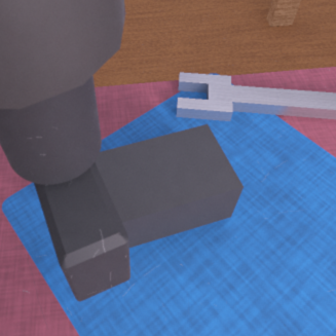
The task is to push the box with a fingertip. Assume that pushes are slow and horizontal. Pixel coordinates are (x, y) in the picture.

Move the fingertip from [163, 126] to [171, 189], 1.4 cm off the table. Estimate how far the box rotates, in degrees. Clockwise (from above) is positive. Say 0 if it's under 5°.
26
